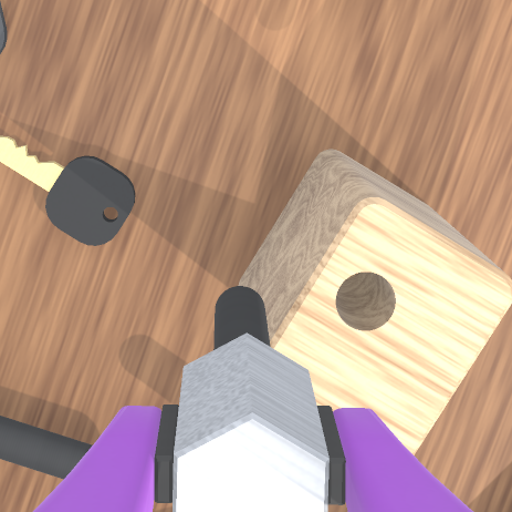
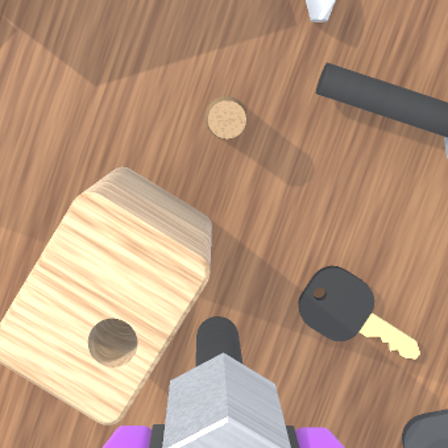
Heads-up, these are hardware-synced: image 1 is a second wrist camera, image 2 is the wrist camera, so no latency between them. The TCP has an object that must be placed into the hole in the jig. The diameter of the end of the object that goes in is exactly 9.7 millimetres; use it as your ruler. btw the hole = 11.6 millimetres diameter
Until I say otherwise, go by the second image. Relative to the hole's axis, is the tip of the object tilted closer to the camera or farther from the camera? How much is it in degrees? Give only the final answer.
farther, 0.2 deg
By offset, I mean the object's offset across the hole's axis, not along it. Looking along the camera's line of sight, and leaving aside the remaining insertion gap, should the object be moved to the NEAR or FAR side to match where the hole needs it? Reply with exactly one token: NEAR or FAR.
FAR
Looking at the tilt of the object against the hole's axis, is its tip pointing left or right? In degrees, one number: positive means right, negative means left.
-1.0
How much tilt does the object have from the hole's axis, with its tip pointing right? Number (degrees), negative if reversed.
-1.0
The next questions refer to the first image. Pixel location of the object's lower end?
(240, 310)
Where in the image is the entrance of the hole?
(365, 301)
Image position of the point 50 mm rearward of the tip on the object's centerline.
(246, 426)
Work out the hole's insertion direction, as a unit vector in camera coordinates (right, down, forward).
[0.00, -0.07, 1.00]
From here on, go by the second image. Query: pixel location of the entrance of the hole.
(112, 342)
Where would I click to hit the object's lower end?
(217, 337)
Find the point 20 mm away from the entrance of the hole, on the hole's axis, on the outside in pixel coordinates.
(99, 373)
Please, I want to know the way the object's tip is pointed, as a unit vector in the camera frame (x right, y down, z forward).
[0.02, -0.07, 1.00]
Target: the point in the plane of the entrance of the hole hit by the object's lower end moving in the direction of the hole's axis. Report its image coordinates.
(217, 336)
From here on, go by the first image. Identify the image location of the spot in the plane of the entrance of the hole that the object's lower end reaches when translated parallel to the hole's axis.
(240, 310)
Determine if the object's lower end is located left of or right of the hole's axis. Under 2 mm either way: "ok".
left
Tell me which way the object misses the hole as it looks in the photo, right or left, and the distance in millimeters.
Left, 23.5 millimeters
